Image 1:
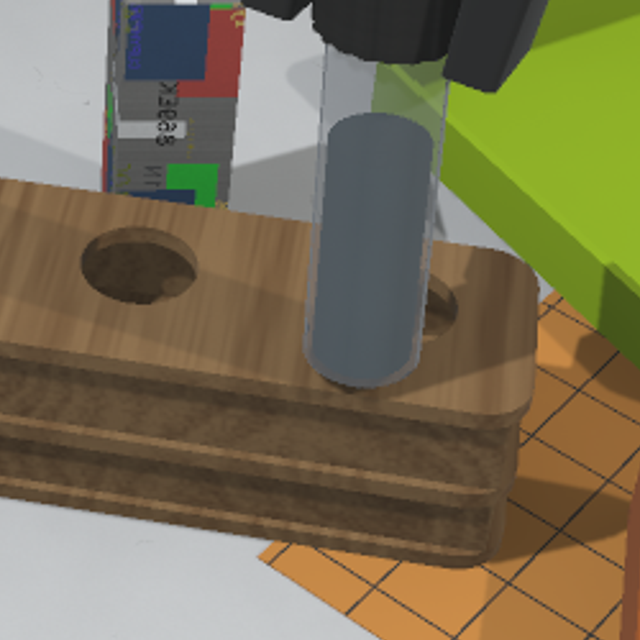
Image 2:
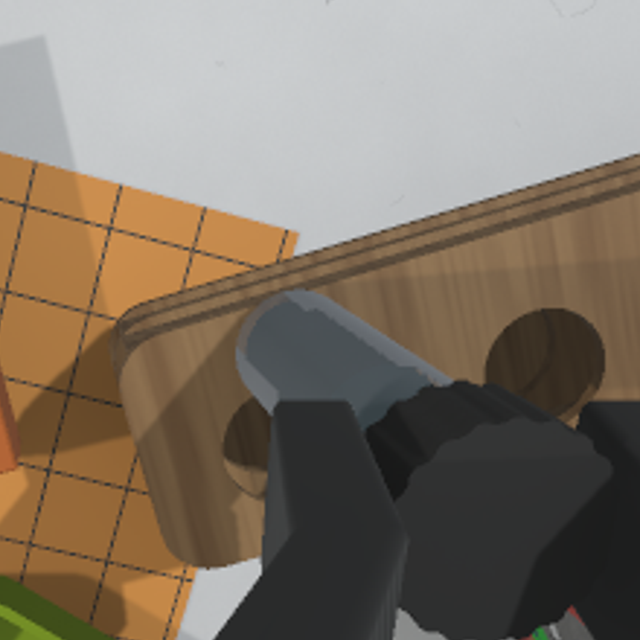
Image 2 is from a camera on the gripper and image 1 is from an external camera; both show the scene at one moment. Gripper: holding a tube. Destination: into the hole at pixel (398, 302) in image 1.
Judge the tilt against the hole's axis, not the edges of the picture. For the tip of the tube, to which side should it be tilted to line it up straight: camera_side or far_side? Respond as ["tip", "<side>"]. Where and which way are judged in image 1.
["tip", "far_side"]

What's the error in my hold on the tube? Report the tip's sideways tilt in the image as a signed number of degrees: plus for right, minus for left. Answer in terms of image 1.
2°

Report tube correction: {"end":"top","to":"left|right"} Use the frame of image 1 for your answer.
{"end":"top","to":"right"}

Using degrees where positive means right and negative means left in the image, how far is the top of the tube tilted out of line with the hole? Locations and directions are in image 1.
-2°

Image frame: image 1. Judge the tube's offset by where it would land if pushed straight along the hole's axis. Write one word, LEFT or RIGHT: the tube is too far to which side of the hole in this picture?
LEFT

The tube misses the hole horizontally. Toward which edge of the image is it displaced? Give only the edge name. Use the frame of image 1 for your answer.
left

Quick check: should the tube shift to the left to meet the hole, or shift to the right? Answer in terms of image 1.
It should shift to the right.

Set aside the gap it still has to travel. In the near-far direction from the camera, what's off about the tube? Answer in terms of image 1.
It's too near the camera.

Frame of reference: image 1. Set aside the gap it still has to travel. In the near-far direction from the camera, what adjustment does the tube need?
Move it farther from the camera.

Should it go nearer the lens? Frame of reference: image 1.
No
